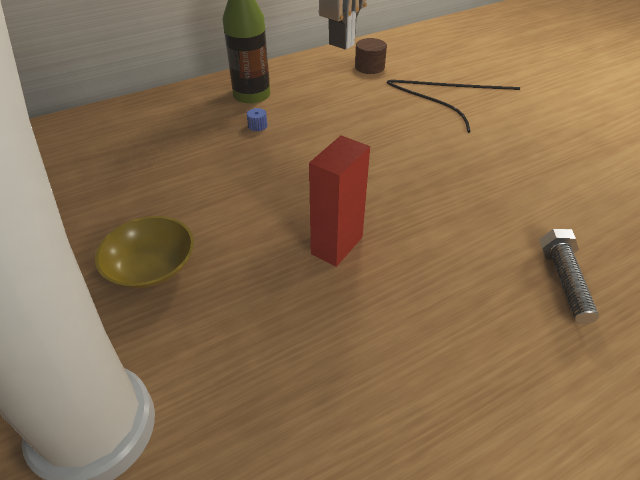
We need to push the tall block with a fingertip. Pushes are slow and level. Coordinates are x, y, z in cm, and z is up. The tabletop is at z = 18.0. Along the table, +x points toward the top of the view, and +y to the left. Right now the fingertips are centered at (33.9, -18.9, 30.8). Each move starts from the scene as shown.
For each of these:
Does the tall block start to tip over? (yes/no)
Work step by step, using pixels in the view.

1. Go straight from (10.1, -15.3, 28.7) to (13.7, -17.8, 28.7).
Center of mass: (338, 203)
Path: (307, 192) to (336, 166)
The push is 10.7 cm up, and the edge of the base is 2.6 cm past the center of mass.
Tipping takes table friction over about 0.2, and most tables have more.
Answer: yes

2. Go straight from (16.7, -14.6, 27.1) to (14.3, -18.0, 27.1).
Center of mass: (338, 203)
Path: (301, 161) to (338, 176)
The push is 9.1 cm up, and the edge of the base is 1.6 cm past the center of mass.
Tipping takes table friction over about 0.2, and most tables have more.
Answer: yes
